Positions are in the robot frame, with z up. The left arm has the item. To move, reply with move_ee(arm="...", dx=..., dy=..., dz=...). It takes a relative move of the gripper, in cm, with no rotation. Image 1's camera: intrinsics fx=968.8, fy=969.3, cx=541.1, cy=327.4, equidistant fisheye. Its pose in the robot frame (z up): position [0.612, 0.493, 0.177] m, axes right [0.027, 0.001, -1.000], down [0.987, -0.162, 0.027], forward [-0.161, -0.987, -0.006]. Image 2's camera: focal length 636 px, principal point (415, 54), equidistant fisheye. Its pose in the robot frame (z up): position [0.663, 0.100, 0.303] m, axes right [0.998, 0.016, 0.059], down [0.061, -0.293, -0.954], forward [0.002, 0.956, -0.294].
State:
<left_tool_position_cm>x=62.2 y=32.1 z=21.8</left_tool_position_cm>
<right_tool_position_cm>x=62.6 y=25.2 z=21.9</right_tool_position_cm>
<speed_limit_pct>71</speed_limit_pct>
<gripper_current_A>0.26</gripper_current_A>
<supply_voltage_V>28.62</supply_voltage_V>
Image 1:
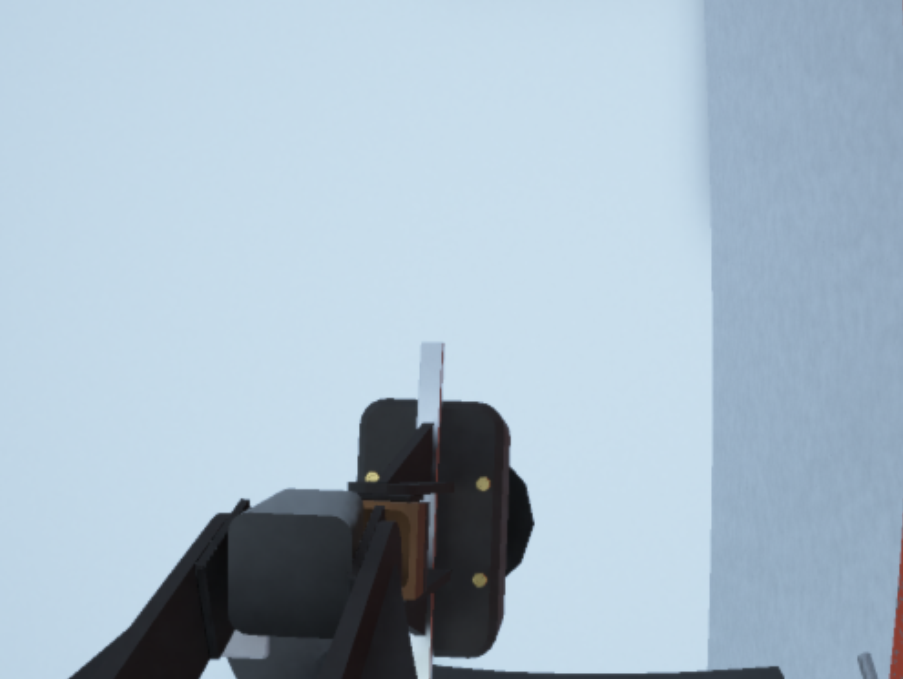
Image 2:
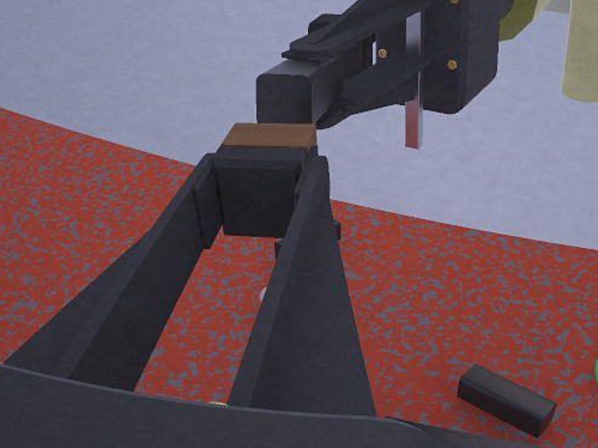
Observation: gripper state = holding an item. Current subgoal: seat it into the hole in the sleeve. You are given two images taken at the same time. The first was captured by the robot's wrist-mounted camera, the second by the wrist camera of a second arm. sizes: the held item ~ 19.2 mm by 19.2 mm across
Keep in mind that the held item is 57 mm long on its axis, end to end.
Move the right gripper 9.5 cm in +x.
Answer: move_ee(arm="right", dx=9.5, dy=0.0, dz=0.0)
